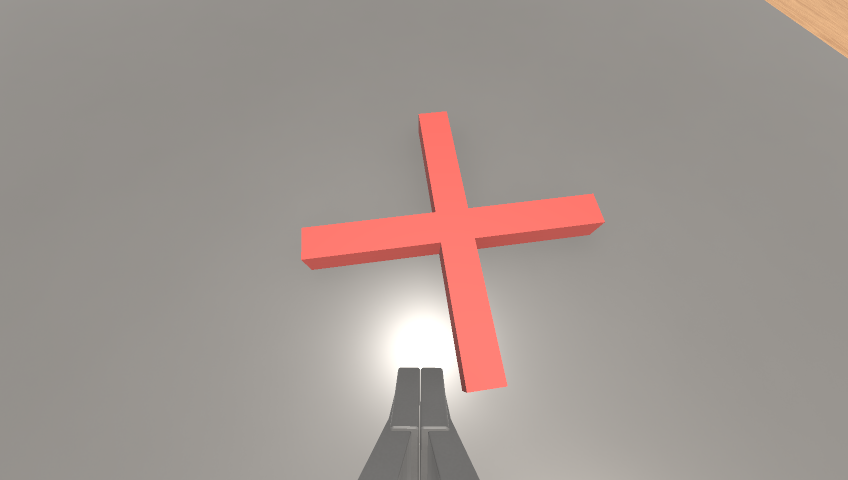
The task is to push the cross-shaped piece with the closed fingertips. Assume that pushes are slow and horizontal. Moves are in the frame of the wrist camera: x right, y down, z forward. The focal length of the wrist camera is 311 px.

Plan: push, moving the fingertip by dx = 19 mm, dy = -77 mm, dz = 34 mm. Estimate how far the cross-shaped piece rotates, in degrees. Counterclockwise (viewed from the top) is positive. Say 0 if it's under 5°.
0
